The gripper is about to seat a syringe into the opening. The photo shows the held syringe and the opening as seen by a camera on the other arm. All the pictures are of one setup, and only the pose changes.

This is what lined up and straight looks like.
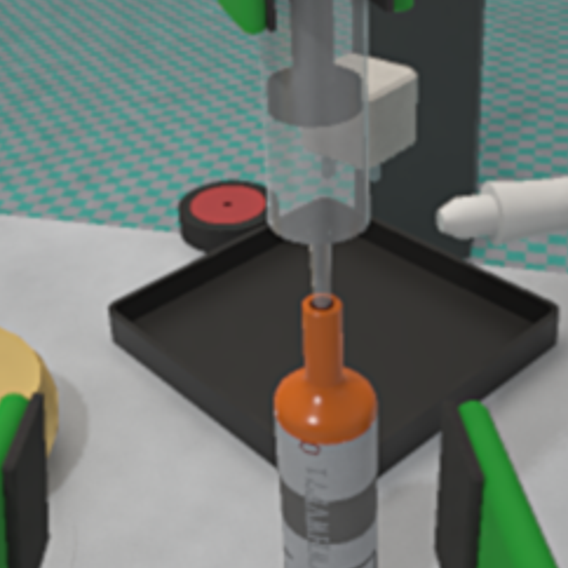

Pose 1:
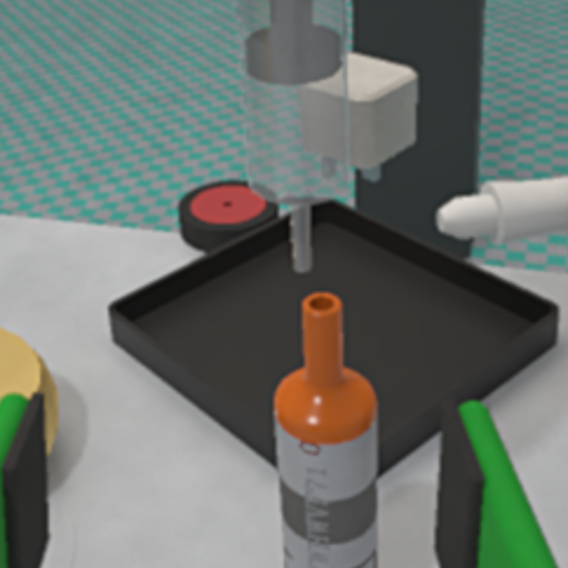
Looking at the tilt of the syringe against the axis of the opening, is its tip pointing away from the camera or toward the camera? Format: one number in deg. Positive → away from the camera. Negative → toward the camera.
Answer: 0
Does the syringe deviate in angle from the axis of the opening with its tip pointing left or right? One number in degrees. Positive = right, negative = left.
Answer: 0
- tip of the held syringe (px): (302, 267)

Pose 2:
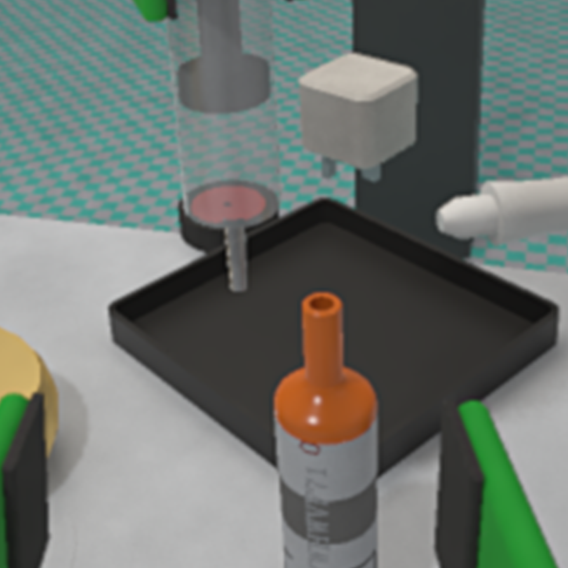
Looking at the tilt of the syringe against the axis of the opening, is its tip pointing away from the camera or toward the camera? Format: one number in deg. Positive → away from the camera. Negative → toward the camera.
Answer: 0
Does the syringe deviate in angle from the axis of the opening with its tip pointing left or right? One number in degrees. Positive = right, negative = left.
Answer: 0
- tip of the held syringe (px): (239, 287)

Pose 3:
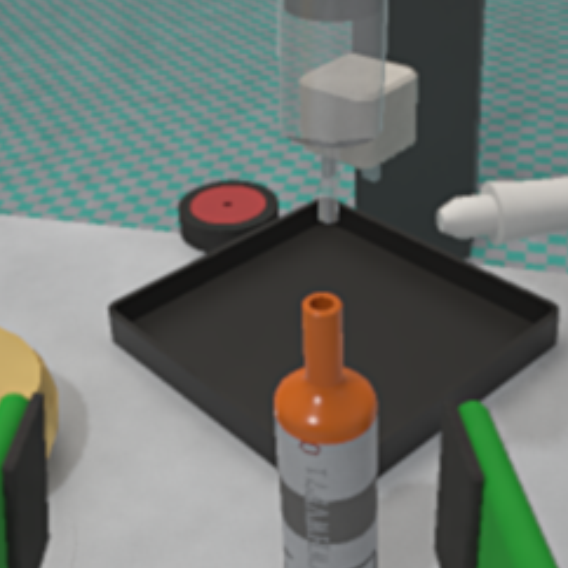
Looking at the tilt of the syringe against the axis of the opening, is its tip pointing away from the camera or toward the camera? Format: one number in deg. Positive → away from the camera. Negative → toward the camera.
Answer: -1
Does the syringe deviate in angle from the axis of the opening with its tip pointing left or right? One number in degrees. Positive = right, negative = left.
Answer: -2
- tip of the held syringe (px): (328, 218)

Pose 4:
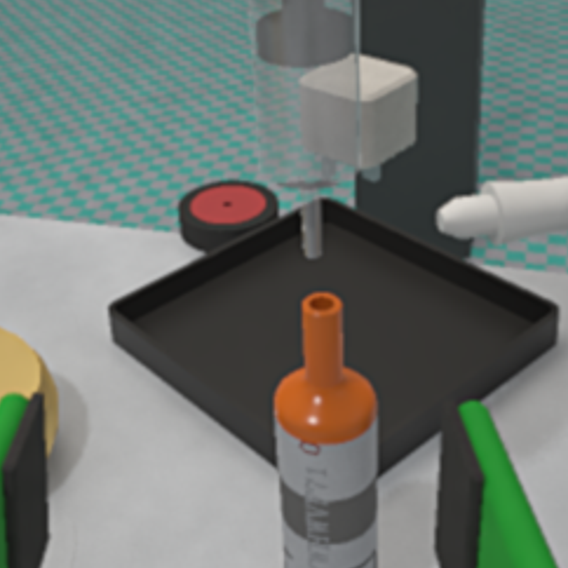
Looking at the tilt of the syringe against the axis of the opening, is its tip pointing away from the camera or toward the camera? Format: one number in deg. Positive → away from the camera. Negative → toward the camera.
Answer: 0
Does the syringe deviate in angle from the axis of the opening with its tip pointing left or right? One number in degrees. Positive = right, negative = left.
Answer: 0
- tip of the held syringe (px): (312, 254)

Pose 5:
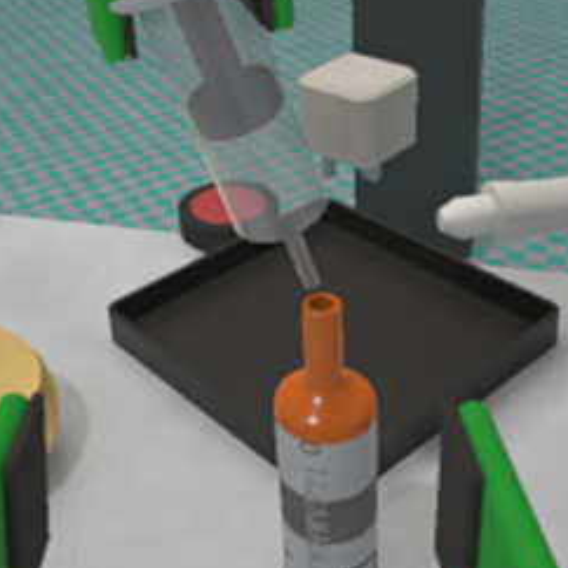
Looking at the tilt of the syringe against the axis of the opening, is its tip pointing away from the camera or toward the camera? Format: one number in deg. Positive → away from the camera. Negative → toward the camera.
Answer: 6
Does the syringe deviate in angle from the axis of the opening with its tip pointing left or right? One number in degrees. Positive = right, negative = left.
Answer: 16
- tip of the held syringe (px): (312, 283)

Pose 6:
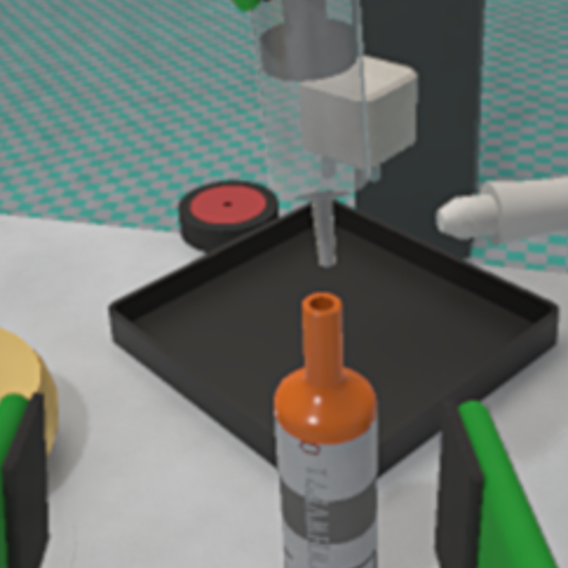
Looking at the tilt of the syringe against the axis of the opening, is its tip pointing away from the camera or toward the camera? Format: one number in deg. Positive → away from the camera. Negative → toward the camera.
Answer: 1
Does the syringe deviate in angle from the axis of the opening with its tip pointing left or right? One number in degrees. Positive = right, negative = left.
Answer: 3
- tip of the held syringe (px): (327, 261)
